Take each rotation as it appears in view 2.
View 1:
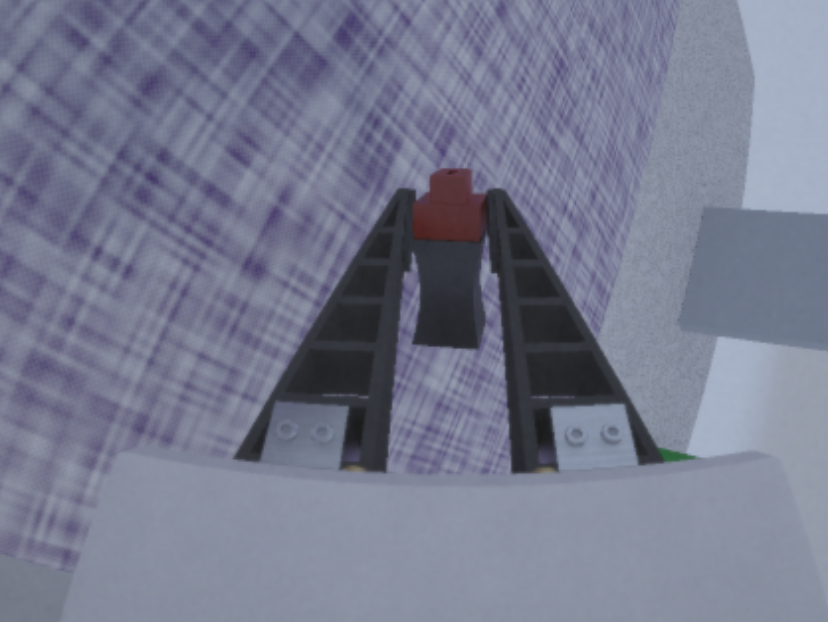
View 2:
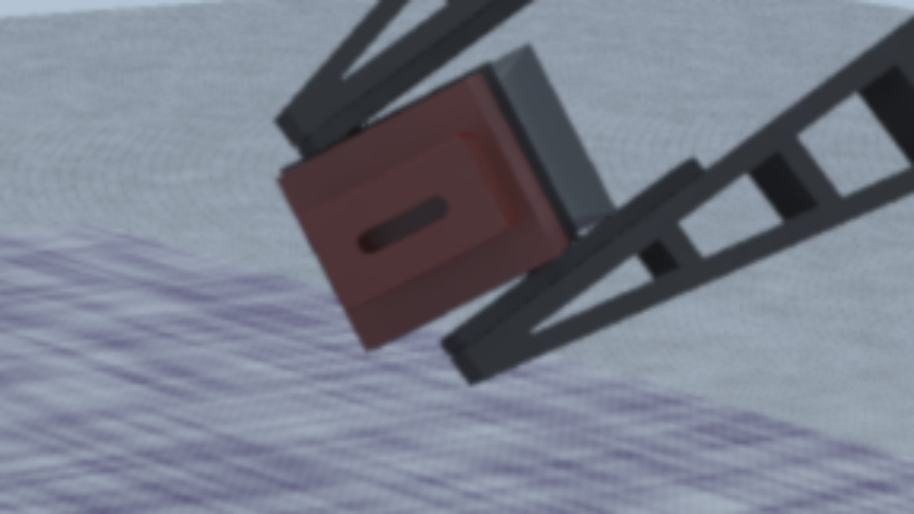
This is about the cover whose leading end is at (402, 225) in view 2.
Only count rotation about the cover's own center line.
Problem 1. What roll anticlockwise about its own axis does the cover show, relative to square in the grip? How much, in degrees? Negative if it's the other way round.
-9
